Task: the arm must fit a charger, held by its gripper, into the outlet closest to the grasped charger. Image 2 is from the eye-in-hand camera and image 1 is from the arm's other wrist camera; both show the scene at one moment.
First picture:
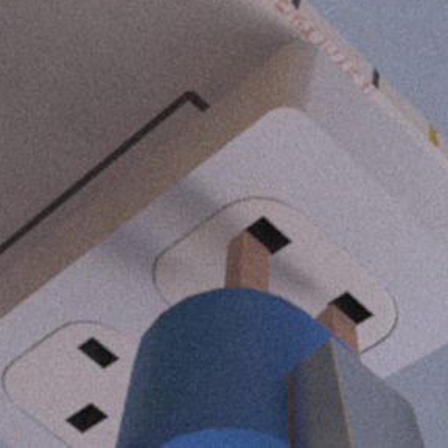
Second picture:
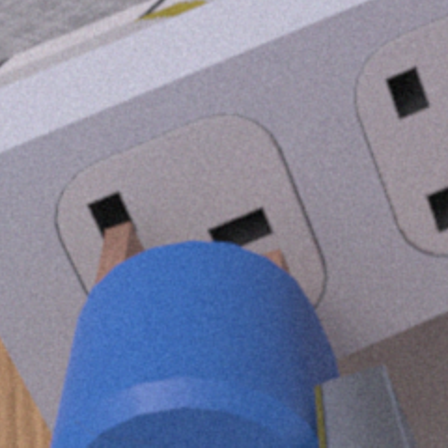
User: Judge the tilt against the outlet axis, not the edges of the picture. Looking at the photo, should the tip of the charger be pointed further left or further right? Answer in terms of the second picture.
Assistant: It should be pointed further left.

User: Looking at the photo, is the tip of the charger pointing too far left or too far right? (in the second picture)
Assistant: It's pointing too far right.

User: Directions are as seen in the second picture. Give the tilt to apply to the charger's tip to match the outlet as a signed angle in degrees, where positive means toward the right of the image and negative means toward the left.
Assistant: -10.8°

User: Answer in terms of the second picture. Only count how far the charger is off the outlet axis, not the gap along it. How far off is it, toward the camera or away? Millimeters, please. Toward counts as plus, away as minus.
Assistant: -2.1 mm

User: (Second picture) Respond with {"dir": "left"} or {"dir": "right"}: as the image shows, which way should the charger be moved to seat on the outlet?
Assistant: {"dir": "left"}

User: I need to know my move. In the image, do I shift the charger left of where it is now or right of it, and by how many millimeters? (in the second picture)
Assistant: Left of it, 1.4 mm
